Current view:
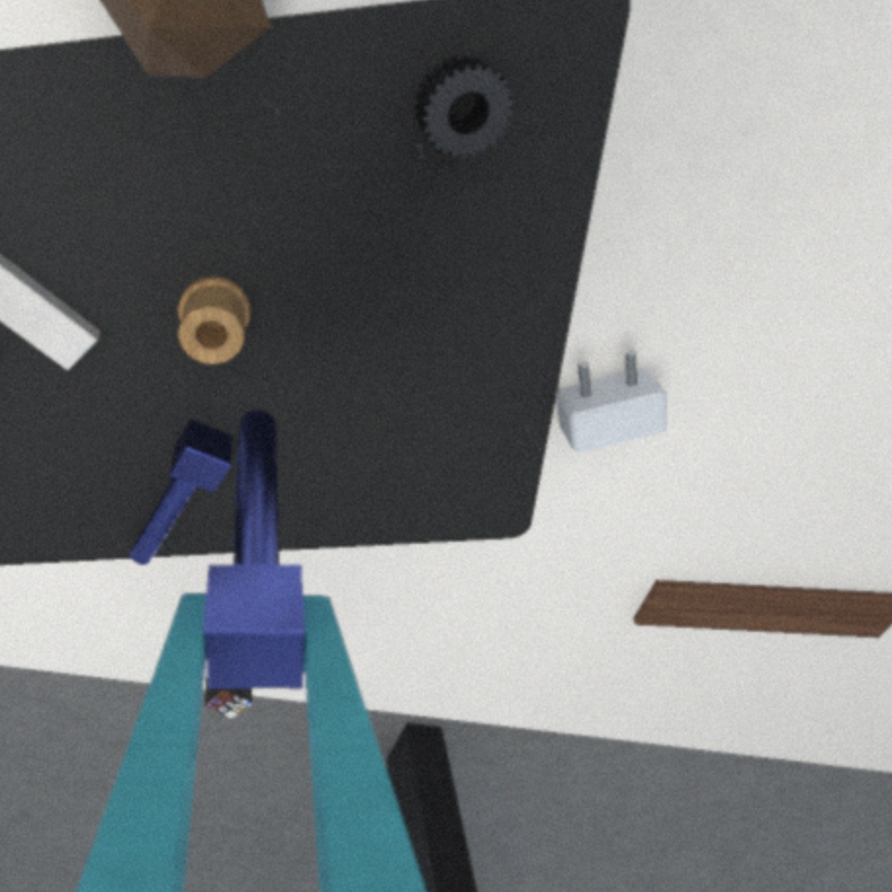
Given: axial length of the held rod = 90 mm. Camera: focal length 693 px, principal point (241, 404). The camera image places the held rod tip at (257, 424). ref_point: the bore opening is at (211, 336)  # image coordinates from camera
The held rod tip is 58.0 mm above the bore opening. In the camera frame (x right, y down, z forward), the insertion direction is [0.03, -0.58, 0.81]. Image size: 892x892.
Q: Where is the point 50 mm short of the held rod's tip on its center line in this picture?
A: (256, 534)
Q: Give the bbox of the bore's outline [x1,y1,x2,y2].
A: [194, 322, 227, 350]
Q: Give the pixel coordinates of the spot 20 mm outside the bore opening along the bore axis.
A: (208, 363)
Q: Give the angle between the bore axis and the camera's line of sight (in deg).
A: 30°
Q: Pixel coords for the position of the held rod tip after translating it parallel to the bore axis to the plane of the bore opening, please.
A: (259, 337)
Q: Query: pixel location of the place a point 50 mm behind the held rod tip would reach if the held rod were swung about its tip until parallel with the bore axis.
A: (256, 534)
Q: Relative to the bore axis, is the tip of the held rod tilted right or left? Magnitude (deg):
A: 0°
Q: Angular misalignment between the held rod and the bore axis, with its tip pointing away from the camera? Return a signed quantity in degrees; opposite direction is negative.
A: 0
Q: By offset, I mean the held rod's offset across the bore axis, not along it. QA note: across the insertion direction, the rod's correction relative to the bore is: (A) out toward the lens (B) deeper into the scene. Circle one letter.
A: B
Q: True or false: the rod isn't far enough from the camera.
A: True
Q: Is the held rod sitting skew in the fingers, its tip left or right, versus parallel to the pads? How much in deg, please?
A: 0°
